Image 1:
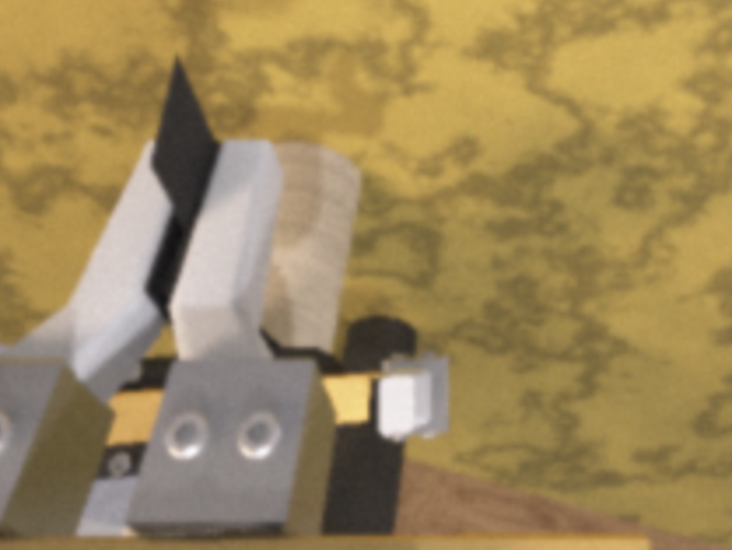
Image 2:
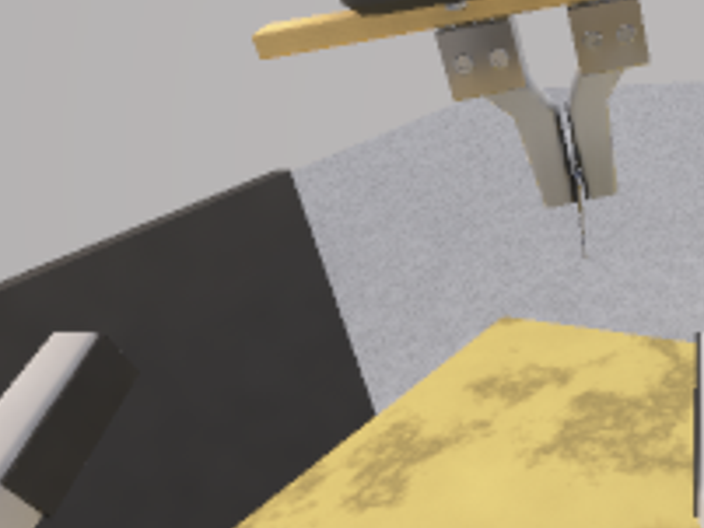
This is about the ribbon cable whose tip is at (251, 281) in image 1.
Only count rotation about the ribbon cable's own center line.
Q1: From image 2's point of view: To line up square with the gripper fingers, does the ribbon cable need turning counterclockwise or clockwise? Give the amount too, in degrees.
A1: Counterclockwise, 8°

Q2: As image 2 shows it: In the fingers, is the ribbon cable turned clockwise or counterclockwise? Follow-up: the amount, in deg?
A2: Clockwise, 8°
